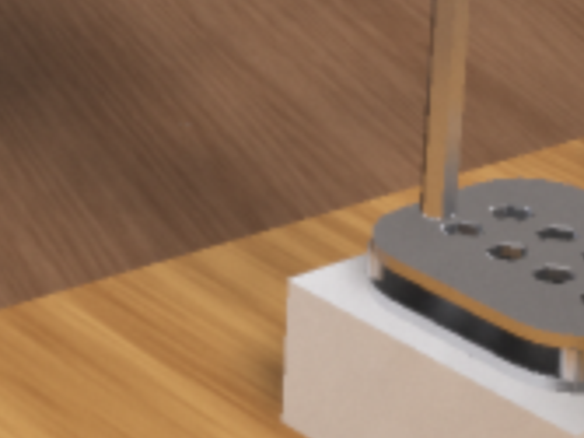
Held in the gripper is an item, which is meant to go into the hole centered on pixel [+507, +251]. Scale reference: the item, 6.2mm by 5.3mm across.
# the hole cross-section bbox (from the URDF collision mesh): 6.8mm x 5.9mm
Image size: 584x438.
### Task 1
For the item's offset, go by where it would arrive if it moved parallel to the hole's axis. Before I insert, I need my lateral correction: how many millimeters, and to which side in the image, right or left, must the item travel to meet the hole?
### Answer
11.6 mm, right

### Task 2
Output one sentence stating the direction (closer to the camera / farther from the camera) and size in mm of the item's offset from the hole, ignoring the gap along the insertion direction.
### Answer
The item is 2.5 mm closer to the camera.
